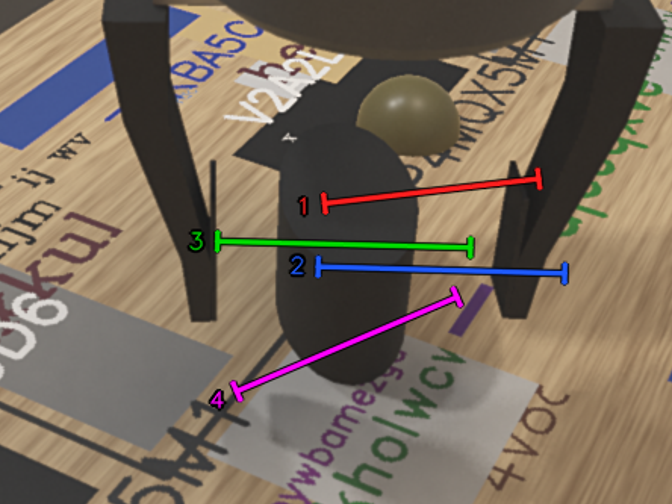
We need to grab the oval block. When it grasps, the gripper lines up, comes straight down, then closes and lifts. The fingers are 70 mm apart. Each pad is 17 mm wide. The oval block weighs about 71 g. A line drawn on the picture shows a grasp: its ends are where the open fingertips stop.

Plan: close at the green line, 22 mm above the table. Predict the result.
It's held firmly, and lifts cleanly.
